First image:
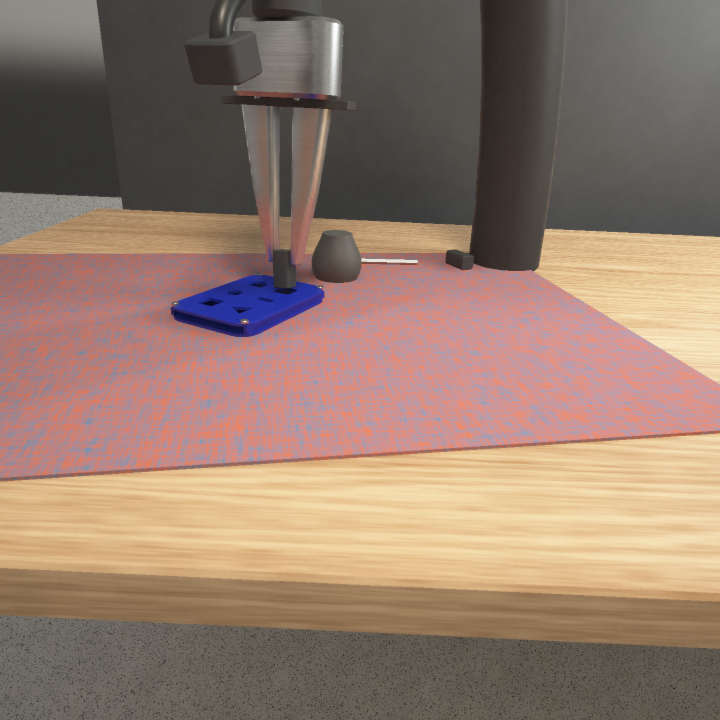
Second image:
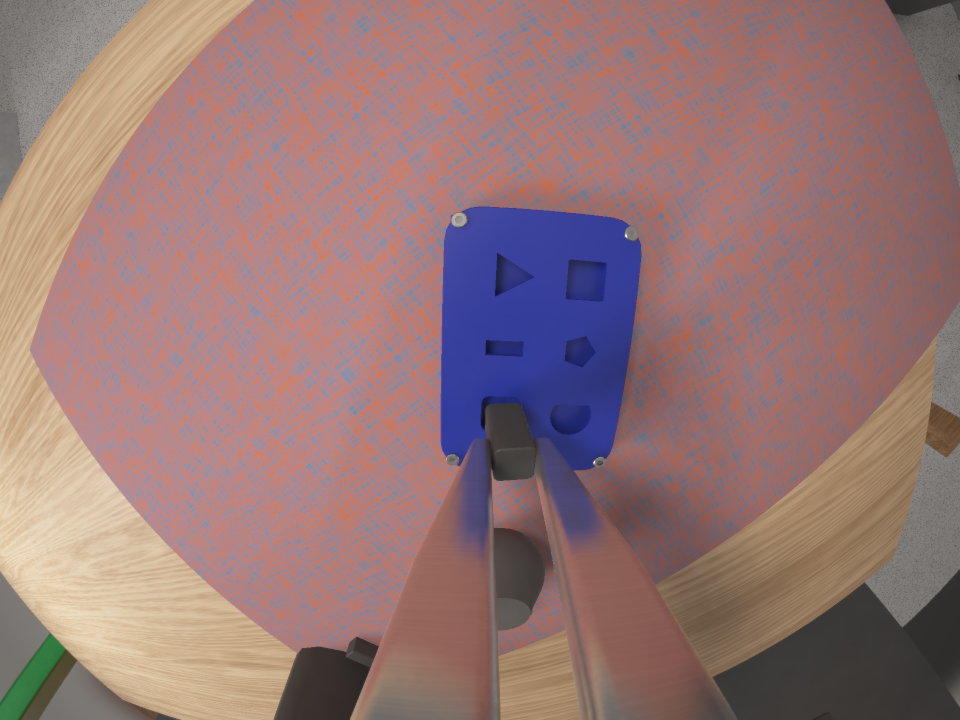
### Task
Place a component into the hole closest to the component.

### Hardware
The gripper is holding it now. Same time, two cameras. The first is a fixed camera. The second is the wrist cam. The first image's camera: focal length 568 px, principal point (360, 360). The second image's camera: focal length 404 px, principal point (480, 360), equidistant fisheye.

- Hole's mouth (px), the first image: (285, 290)
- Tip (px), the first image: (284, 287)
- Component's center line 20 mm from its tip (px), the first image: (284, 262)
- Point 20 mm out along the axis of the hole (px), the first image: (285, 267)
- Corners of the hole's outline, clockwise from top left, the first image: (272, 291), (283, 286), (298, 290), (288, 294)
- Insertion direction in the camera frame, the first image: [-0.04, 0.91, 0.41]
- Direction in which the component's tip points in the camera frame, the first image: [-0.02, 0.96, 0.27]
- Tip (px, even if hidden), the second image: (503, 418)
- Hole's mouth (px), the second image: (500, 414)
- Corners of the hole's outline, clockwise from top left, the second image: (482, 396), (520, 397), (517, 431), (480, 430)
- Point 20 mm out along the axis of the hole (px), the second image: (502, 437)
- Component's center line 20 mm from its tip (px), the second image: (510, 447)
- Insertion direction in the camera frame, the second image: [0.00, -0.31, 0.95]
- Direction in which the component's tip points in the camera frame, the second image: [-0.09, -0.43, 0.90]
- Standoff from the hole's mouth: 2.9 mm
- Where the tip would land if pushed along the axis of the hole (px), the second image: (502, 415)
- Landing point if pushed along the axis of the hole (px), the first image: (284, 290)

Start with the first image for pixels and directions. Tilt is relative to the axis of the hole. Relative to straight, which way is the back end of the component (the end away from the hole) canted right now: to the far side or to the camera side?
Far side

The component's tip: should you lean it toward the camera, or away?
away

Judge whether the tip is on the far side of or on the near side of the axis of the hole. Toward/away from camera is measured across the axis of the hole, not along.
Far side

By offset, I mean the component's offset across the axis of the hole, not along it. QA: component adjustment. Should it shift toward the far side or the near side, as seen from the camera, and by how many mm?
Near side, 0.9 mm
